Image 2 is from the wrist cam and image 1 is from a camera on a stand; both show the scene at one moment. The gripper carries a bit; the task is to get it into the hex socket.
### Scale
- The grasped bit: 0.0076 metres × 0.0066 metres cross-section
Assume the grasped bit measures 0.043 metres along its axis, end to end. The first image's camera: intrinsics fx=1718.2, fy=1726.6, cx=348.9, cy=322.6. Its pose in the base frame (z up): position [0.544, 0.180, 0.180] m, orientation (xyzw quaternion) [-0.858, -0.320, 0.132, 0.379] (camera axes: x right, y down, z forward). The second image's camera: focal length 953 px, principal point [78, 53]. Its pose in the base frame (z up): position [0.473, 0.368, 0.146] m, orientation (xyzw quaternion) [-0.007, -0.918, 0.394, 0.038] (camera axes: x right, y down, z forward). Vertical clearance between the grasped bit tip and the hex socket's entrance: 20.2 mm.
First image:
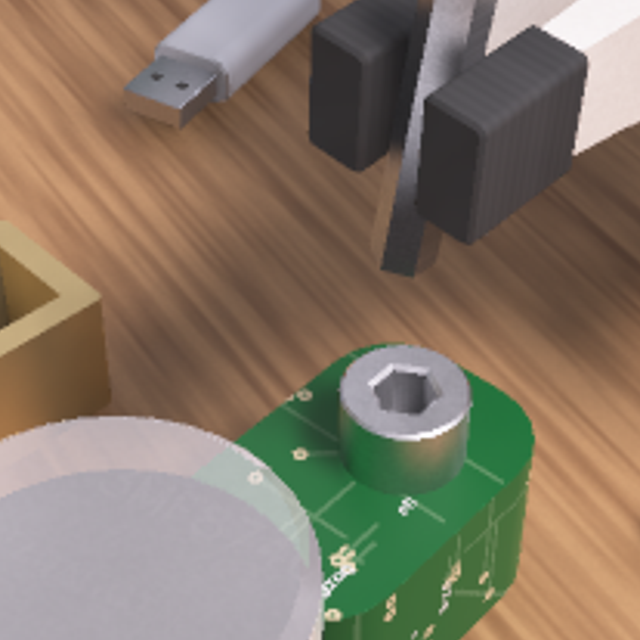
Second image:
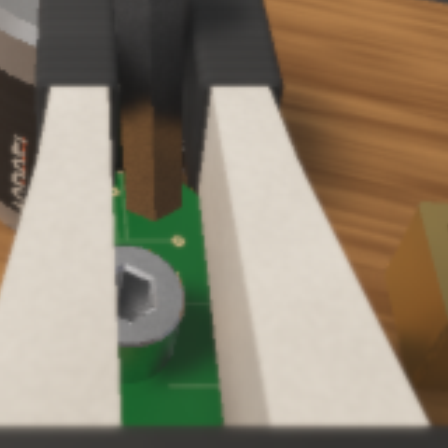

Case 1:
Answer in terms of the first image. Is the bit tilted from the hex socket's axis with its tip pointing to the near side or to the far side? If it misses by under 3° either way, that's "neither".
far side
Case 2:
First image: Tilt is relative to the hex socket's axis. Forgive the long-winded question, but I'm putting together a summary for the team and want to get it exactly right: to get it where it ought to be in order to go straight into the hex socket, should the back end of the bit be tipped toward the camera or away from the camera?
Away
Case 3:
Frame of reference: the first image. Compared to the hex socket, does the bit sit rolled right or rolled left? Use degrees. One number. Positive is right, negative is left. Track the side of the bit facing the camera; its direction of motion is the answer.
-3
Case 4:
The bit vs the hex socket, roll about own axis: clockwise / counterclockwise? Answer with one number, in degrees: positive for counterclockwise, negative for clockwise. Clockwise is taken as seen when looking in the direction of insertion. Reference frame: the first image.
-3
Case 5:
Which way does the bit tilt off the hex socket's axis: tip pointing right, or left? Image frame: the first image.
left
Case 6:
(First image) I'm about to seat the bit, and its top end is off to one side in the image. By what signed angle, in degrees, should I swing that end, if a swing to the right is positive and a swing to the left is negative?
-7°
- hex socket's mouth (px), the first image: [405, 388]
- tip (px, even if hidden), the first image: [402, 256]
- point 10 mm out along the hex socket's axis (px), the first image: [408, 327]
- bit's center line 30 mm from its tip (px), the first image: [447, 44]
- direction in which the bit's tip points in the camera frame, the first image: [-0.13, 0.67, 0.73]
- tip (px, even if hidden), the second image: [153, 197]
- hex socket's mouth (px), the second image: [127, 292]
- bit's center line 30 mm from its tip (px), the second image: [148, 15]
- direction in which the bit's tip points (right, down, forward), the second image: [0.07, 0.71, 0.70]
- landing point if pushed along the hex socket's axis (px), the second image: [135, 290]
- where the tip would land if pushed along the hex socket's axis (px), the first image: [396, 385]
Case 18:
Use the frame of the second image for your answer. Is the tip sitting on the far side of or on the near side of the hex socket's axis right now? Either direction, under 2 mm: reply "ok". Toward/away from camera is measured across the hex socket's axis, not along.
ok
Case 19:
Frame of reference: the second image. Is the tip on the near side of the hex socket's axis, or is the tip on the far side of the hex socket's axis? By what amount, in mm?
far side, 1 mm
